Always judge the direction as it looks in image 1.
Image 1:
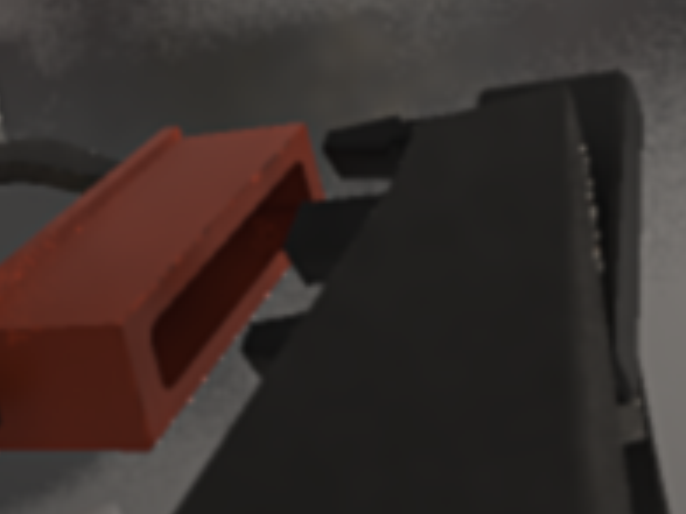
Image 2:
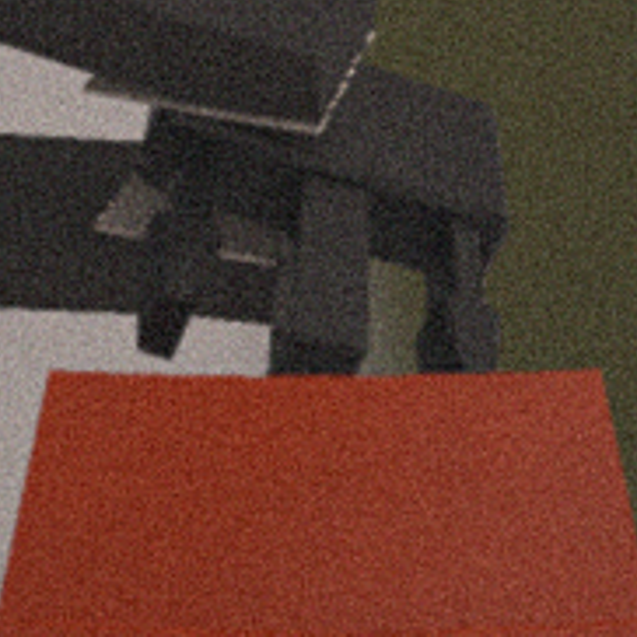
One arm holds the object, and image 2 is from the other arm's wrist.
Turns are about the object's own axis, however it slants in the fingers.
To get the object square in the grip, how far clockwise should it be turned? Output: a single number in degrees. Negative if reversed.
21

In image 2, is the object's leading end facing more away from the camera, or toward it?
Toward

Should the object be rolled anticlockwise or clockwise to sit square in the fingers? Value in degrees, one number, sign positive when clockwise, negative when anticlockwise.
21
